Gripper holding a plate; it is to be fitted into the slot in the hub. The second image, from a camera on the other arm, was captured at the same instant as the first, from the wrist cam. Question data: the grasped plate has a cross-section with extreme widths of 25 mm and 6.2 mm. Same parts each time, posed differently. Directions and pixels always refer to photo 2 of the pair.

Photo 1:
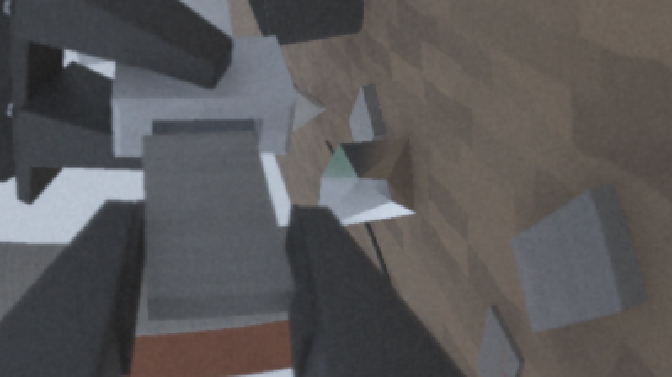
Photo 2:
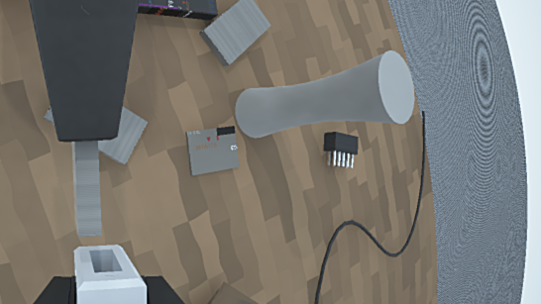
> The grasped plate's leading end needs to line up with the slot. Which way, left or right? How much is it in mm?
right, 5 mm

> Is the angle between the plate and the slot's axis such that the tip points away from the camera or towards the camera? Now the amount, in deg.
towards, 1 deg
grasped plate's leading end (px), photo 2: (87, 228)

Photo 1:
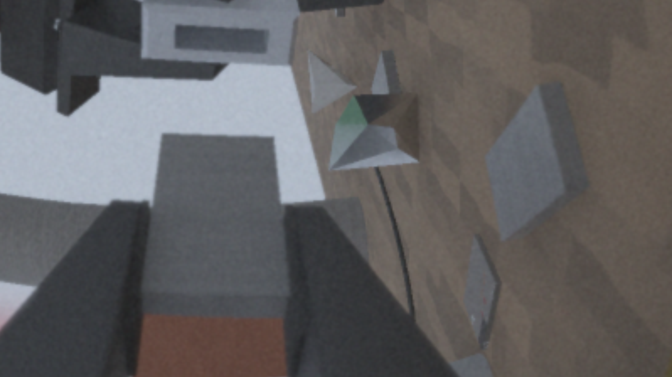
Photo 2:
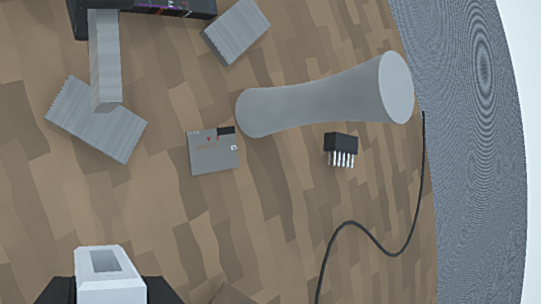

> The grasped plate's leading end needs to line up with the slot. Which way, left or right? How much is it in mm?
left, 2 mm

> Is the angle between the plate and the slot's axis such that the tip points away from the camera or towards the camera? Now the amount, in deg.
0 deg
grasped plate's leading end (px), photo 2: (105, 108)

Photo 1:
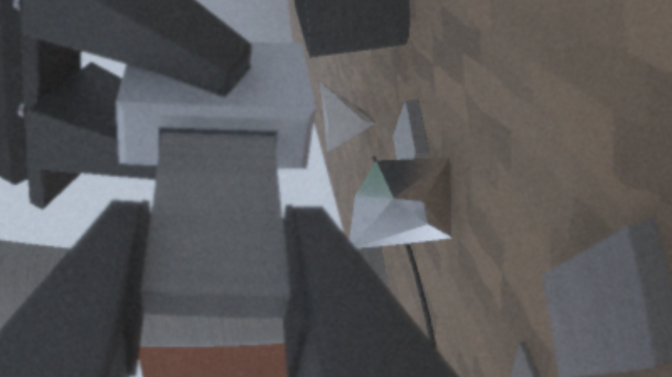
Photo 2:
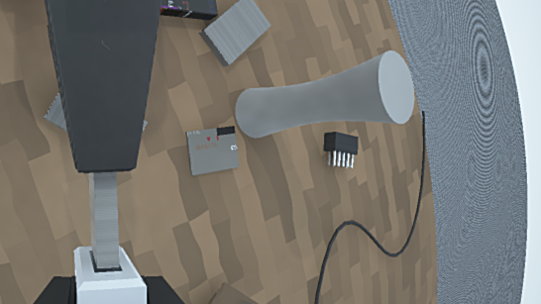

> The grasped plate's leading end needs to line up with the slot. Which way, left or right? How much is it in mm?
0 mm

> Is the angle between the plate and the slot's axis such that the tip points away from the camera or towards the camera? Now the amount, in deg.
0 deg
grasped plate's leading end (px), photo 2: (104, 257)

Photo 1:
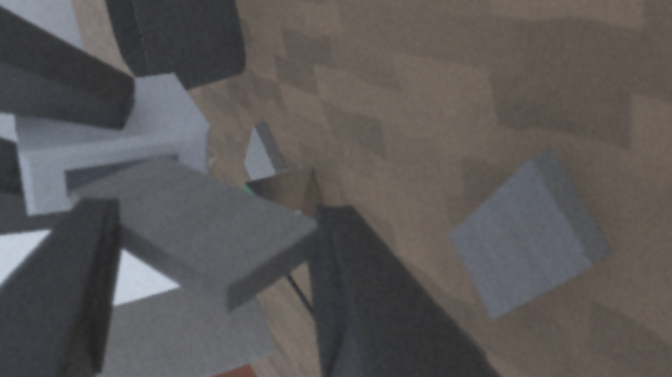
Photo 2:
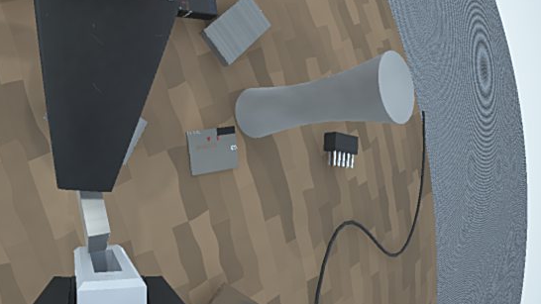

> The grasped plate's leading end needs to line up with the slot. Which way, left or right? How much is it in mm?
right, 2 mm

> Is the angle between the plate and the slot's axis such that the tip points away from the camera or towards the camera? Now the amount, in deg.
towards, 24 deg
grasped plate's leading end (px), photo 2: (98, 244)

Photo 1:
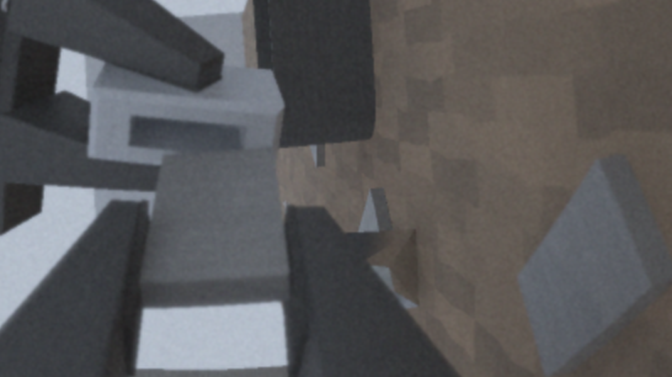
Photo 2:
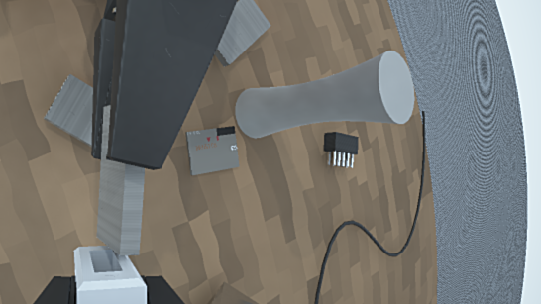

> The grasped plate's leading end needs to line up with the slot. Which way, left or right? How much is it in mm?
left, 4 mm

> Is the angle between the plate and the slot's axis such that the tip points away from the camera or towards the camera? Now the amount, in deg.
away, 1 deg
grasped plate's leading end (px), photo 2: (116, 245)

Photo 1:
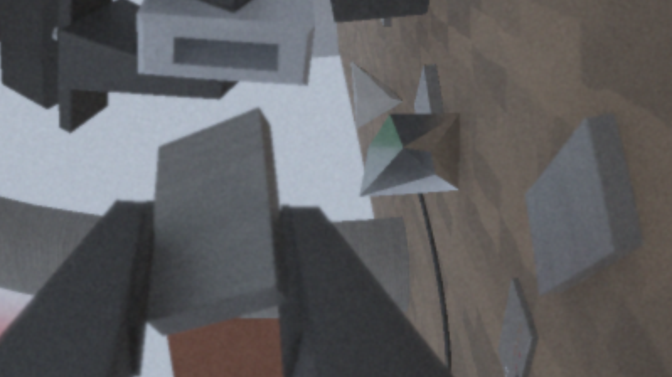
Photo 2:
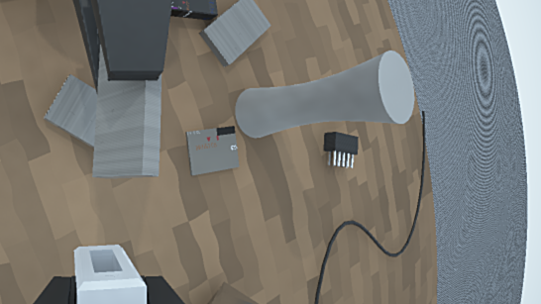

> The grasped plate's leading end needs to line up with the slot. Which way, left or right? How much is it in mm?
left, 7 mm

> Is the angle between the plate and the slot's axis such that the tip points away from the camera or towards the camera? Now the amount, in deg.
towards, 7 deg
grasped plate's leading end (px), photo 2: (123, 177)
